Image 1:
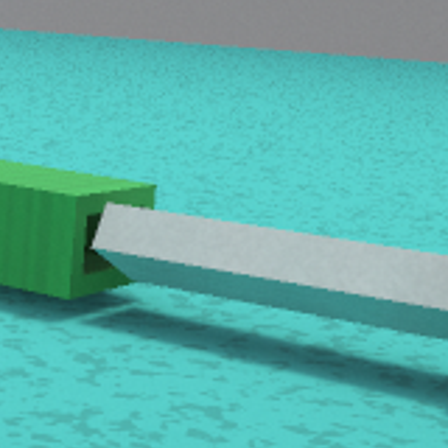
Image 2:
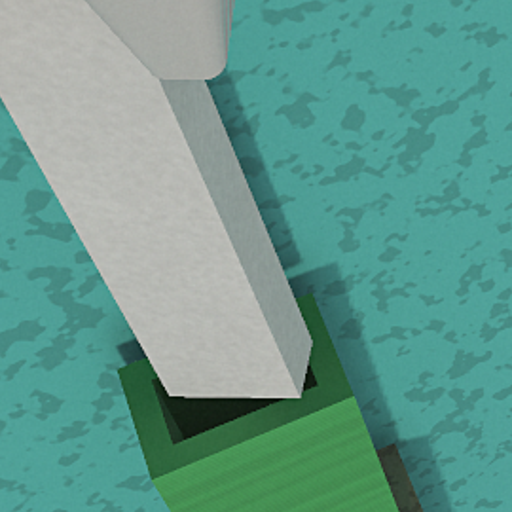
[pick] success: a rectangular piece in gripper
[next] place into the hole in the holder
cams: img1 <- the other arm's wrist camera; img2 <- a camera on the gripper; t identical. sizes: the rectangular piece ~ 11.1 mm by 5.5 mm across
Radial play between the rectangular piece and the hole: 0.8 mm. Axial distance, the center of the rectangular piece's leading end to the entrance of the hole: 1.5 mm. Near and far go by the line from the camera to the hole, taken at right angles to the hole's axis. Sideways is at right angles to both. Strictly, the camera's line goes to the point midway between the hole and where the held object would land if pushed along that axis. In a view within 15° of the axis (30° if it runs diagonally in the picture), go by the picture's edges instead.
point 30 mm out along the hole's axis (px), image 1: (351, 284)

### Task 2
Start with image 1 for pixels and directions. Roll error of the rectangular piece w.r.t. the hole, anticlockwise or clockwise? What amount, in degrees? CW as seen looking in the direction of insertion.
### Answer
clockwise, 28.0 degrees

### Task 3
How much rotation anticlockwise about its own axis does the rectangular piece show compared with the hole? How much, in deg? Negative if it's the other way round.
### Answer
-28.0
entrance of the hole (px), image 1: (114, 239)
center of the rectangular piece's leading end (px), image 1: (120, 242)

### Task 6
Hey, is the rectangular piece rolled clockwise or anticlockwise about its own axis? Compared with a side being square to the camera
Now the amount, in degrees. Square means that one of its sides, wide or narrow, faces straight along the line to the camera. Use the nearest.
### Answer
clockwise, 16.8 degrees
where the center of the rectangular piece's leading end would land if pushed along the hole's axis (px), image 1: (109, 240)
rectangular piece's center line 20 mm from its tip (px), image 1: (275, 269)
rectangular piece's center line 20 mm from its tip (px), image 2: (177, 235)

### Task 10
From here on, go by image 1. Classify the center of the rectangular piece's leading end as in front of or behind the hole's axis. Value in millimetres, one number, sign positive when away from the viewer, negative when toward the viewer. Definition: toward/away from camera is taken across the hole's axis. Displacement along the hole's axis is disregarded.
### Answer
-1.0

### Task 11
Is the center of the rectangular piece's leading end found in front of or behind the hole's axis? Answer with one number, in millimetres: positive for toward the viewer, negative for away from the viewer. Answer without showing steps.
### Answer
+1.0

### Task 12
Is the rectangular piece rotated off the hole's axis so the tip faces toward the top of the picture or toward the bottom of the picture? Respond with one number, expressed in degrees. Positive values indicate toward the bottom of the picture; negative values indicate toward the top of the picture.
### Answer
+0.9
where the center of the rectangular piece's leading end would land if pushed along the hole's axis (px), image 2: (246, 378)
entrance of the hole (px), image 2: (234, 382)
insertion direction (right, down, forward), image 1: [-0.82, -0.15, 0.55]
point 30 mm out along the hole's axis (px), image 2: (130, 168)
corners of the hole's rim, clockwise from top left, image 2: (151, 379), (293, 323), (318, 385), (172, 445)
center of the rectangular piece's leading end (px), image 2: (241, 368)

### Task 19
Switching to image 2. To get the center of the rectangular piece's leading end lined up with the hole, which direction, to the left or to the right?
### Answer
left
